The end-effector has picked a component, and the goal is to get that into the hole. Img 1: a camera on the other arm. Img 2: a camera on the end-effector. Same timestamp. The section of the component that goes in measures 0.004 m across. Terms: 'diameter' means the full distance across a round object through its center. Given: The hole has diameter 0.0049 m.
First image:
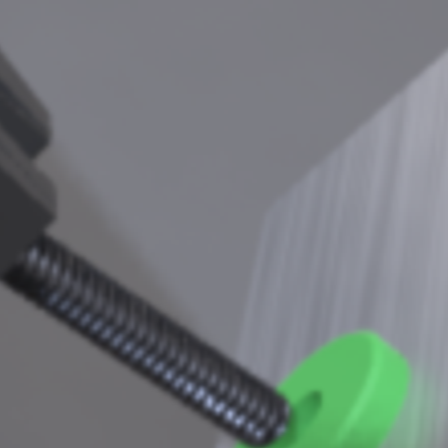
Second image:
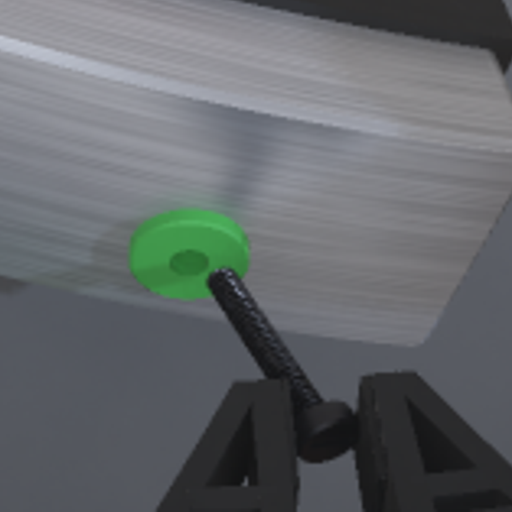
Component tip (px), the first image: [268, 422]
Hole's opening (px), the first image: [295, 422]
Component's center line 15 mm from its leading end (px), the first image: [100, 309]
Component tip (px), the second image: [220, 277]
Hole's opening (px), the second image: [189, 263]
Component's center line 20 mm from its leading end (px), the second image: [290, 383]
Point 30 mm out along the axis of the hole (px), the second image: [191, 444]
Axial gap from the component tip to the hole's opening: 3 mm
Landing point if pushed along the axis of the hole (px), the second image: [219, 263]
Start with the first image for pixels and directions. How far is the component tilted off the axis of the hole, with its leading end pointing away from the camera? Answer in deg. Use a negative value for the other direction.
20.0
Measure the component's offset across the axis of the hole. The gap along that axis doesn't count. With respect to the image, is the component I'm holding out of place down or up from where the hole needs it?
down
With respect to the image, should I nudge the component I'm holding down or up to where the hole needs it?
up
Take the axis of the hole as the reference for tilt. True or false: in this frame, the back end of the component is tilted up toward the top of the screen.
False
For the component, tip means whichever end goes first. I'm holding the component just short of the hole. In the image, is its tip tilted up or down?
Up
